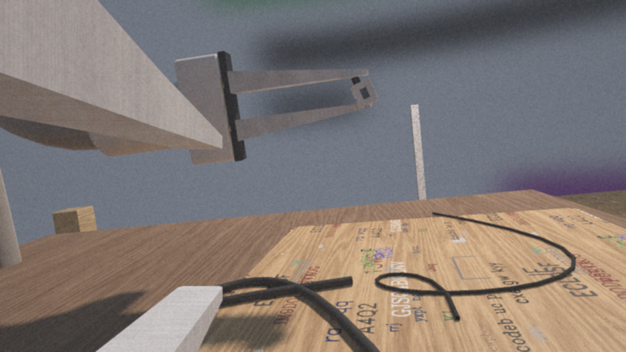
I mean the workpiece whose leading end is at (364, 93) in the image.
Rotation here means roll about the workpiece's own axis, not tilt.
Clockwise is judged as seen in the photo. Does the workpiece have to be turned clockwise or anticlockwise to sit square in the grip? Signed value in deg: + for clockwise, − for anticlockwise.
18
